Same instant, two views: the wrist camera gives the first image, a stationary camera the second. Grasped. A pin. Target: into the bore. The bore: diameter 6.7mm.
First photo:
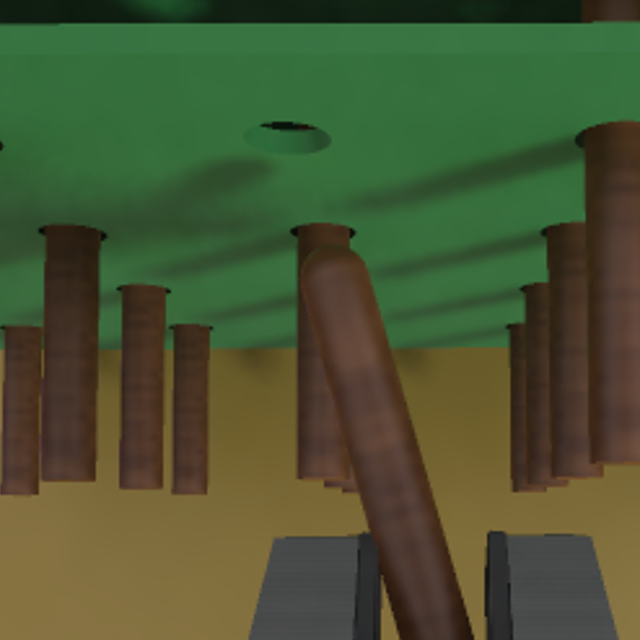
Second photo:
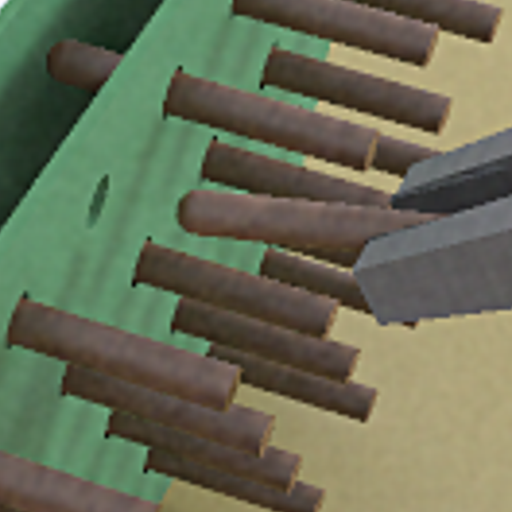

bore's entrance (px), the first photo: (288, 139)
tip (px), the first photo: (325, 247)
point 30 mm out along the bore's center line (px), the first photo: (286, 531)
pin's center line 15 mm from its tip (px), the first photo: (379, 435)
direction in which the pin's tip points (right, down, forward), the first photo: [-0.28, -0.95, 0.10]
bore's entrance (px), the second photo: (98, 201)
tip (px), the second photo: (175, 210)
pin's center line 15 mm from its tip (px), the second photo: (307, 224)
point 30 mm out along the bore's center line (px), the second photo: (347, 278)
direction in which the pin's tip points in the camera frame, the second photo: [-0.98, -0.13, 0.13]
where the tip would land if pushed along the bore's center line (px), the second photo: (106, 188)
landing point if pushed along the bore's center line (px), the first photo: (326, 139)

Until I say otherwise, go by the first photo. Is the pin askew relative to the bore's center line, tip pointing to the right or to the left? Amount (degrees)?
15.3° left

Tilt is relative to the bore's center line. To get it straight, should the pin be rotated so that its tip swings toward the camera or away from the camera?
Toward the camera
